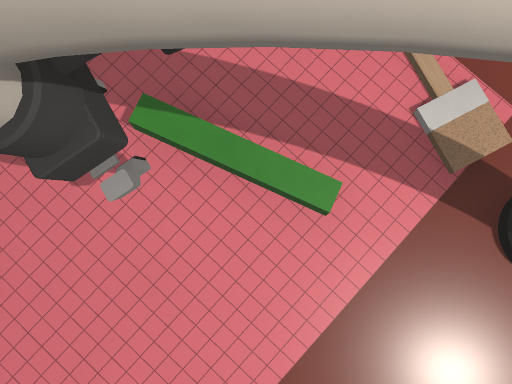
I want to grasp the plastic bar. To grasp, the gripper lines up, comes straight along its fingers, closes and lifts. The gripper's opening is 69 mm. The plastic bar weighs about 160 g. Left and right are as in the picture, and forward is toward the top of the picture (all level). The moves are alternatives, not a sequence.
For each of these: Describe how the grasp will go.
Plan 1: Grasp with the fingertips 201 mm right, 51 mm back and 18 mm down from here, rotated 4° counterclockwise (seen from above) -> The fingers miss it, and close on air.
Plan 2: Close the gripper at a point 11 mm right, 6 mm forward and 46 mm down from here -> It slips out as the fingers close.
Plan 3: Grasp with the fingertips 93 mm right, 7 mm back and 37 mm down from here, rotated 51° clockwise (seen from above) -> It's held firmly, and lifts cleanly.
